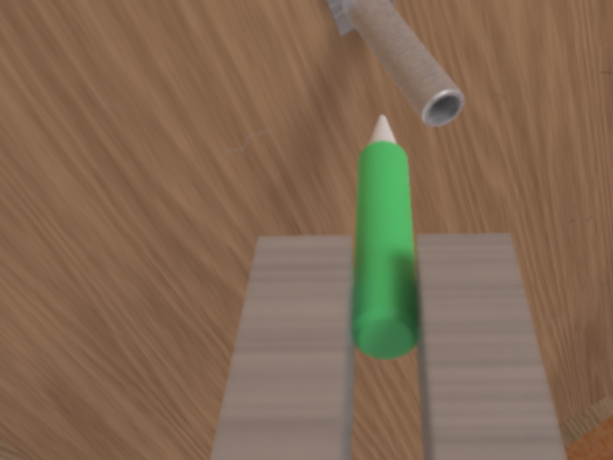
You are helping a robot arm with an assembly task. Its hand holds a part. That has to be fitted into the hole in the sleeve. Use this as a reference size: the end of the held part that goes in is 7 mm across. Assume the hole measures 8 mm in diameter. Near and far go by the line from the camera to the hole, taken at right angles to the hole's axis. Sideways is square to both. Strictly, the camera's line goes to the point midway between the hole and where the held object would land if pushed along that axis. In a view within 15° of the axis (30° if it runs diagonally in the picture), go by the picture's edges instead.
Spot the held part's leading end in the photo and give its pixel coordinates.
[382, 118]
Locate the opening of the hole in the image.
[444, 109]
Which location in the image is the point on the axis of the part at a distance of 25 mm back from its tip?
[383, 185]
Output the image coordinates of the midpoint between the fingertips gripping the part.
[384, 282]
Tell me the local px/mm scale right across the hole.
4.7
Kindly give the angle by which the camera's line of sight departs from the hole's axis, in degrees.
53
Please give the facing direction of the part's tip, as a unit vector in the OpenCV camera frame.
[0.01, -0.46, 0.89]
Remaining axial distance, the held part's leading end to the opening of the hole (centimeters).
0.4 cm
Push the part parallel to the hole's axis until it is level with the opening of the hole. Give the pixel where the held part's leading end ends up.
[373, 105]
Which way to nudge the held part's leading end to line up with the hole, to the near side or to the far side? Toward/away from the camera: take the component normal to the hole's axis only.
Far side
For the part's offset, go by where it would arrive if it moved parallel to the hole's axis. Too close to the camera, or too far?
Too close.
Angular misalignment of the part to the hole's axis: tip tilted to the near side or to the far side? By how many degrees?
27 deg to the far side
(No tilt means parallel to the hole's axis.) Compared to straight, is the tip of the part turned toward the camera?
No
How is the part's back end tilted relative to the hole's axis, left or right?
Left
